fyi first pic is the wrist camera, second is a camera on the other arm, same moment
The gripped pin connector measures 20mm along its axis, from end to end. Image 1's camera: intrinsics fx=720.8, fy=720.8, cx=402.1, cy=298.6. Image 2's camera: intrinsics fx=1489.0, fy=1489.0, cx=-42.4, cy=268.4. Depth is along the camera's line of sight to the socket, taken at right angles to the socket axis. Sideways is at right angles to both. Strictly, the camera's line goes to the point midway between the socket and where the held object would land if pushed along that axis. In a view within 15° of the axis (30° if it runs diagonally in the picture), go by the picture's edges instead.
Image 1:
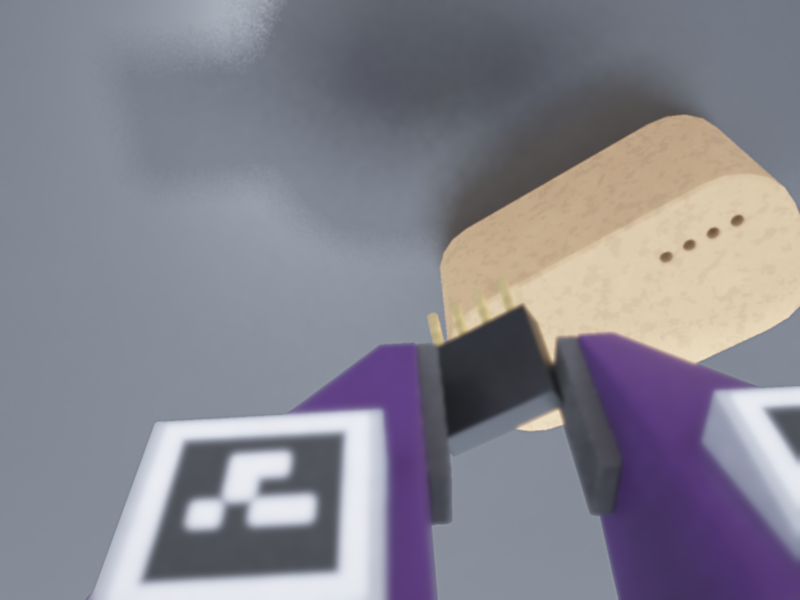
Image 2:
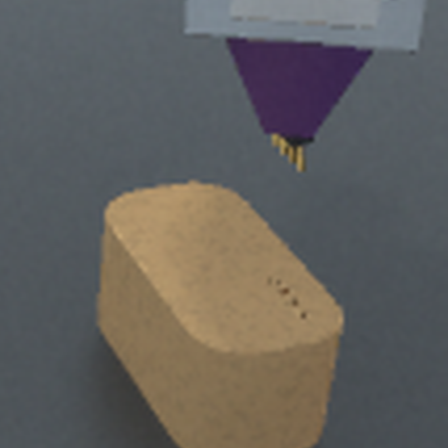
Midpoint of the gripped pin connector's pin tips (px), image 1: (466,299)
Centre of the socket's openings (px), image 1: (701,239)
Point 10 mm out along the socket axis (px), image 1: (729,275)
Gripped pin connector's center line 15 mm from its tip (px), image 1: (491,388)
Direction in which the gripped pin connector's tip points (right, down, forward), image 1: [-0.14, -0.71, 0.69]
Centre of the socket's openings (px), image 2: (287,296)
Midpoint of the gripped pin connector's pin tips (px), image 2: (289,157)
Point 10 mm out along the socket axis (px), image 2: (295,248)
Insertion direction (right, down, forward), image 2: [-0.01, 0.83, 0.56]
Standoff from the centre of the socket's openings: 8.8 mm
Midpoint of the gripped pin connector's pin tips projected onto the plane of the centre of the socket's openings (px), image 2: (283,197)
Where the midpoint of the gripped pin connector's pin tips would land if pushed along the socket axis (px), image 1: (460,266)
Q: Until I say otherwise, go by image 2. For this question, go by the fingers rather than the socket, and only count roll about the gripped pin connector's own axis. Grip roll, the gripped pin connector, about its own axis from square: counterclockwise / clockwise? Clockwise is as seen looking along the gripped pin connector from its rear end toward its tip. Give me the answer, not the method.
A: Counterclockwise
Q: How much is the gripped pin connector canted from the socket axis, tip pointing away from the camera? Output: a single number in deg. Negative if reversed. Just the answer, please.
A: 8
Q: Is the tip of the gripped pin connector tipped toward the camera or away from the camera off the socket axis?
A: Away
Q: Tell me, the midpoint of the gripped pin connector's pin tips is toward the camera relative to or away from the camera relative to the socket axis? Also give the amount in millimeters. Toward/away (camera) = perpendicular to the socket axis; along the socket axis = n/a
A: 33.9 mm away
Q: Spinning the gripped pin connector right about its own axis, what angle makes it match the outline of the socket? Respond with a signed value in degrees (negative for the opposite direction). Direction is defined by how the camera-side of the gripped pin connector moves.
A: 1
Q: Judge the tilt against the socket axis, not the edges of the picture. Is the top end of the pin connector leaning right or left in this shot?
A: Left.
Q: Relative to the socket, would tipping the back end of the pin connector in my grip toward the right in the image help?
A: Yes
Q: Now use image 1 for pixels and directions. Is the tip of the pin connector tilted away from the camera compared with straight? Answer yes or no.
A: no
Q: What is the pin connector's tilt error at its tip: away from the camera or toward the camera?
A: The tip is off by 15° toward the camera.
